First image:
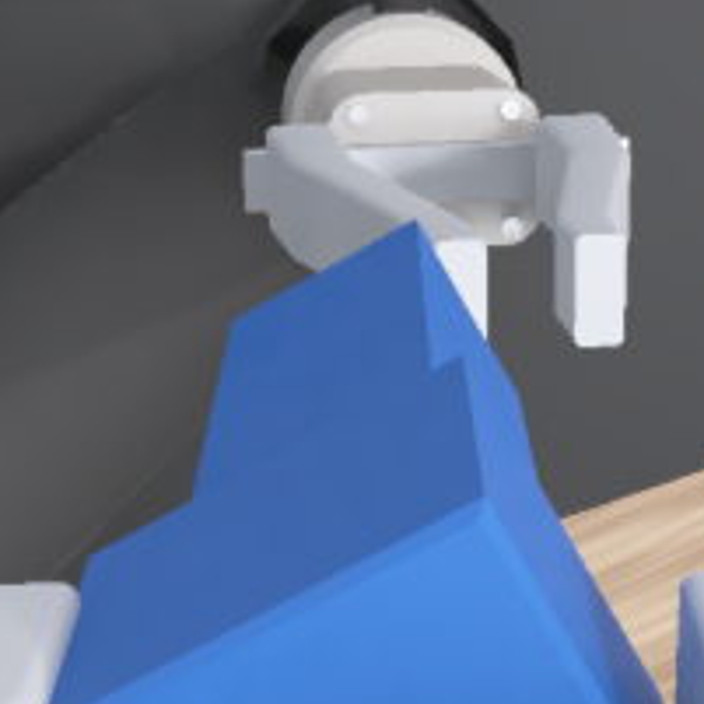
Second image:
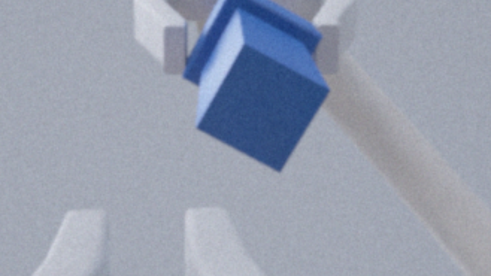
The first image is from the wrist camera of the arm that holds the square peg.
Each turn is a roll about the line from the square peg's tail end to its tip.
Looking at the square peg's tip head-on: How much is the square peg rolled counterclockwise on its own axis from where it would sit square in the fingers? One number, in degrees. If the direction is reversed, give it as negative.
-29
